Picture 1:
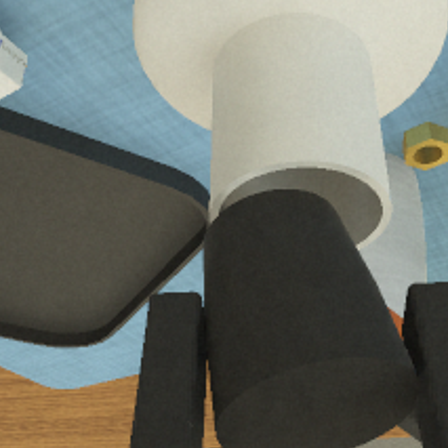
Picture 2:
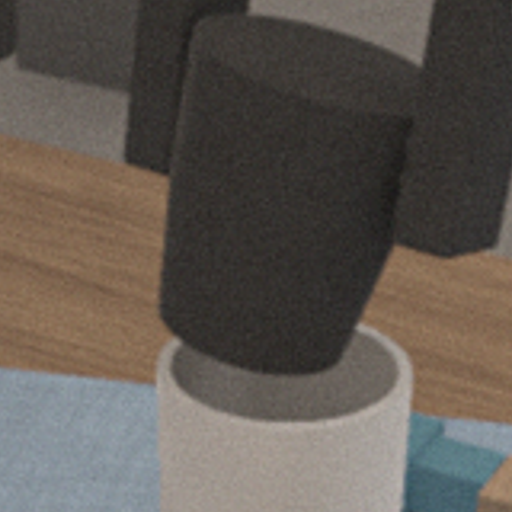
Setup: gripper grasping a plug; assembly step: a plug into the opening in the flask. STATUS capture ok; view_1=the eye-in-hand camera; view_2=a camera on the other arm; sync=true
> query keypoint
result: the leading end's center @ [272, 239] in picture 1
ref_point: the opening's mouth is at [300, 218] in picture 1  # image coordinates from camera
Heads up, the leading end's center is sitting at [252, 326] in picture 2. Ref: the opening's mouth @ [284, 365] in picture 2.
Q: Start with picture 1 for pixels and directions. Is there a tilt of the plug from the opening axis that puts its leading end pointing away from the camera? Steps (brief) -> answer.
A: If it were straight, the plug would be seen about 57° from end-on
It's seen about 50° from end-on
Its rear end leans 57 - 50 = 7° toward the camera, so its leading end points away from the camera
Final answer: yes
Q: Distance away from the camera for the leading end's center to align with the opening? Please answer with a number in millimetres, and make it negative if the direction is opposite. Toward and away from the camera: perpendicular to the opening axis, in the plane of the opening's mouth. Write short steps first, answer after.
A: Picture 1: leading end at [272, 239], opening at [300, 218]
Picture 2: leading end at [252, 326], opening at [284, 365]
Let g be the gap along the axis, d the offset away from picture 1's camera, and s the offset to the right in picture 1
s ≈ -5.3 mm
In picture 1 it looks 3.4 mm out along the axis: 0.83 g + 0.56 d + 0.01 s = 3.4
In picture 2 it looks 5.0 mm out along the axis: 0.89 g - 0.38 d - 0.26 s = 5.0
Solving: g = 4.1 mm, d = 0.1 mm
Final answer: -0.1
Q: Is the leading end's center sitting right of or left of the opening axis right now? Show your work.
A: Leading end at [272, 239], opening at [300, 218]
Gap along the axis ≈ 4.1 mm
Pushed straight in, it lands at [271, 220]
Its miss has a component of 28.7 px left
Scale that way ≈ 5.45 px/mm
Offset = 28.7 / 5.45 = 5.3 mm
Final answer: left
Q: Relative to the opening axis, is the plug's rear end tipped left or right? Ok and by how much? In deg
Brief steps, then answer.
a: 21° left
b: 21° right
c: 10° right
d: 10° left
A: Leading end at [272, 239]
30 mm back along its center line: [311, 384]
If it were straight, that would be at [277, 399]
The difference has a component of 34.5 px right
At about 6.45 px/mm, that's 34.5 / 6.45 = 5.3 mm
Its rear end leans asin(5.3 / 30) = 10° that way, so its leading end points left
Final answer: c
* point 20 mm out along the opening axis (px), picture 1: [305, 316]
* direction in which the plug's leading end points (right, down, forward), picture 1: [-0.18, -0.74, 0.65]
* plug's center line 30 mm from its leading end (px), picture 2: [311, 105]
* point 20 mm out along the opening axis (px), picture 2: [289, 220]
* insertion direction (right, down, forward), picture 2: [-0.03, 0.82, 0.57]
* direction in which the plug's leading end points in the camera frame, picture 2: [-0.25, 0.80, 0.55]
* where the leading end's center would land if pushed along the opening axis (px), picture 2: [251, 354]
